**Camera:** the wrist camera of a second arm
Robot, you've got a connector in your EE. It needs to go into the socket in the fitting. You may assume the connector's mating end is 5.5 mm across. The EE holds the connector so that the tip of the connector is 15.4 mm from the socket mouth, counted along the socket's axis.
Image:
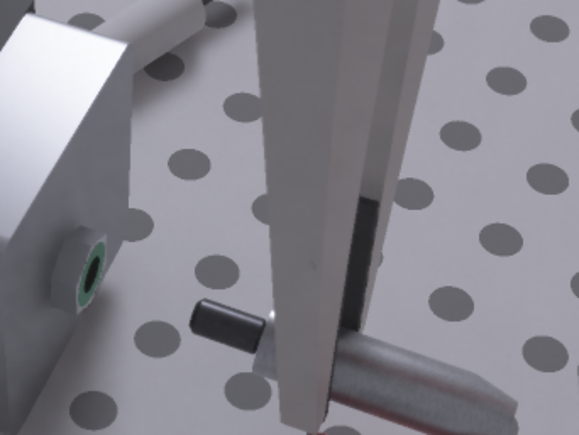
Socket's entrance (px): (91, 274)
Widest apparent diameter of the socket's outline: 40 px
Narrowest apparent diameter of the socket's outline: 10 px
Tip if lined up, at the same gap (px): (190, 307)
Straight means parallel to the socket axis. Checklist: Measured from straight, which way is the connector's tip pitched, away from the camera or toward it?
The tip is pitched 3° toward the camera.
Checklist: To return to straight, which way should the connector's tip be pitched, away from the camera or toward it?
The tip should be pitched 3° away from the camera.
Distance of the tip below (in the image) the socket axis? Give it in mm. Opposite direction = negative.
+1
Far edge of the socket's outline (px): (96, 275)
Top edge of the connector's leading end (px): (198, 301)
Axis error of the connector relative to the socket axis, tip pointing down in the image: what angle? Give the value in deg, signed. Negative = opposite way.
-1
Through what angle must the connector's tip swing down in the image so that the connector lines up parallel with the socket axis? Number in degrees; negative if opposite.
+1
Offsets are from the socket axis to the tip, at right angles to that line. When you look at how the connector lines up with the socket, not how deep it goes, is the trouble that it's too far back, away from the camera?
Yes
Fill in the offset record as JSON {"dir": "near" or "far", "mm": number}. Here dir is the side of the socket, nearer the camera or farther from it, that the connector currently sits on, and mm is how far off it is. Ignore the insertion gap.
{"dir": "far", "mm": 4}
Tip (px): (193, 314)
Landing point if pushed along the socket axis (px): (96, 281)
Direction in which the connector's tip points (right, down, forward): [-0.93, -0.34, 0.13]
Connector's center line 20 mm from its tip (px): (322, 359)
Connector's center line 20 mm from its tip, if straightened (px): (322, 357)
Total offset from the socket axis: 4 mm
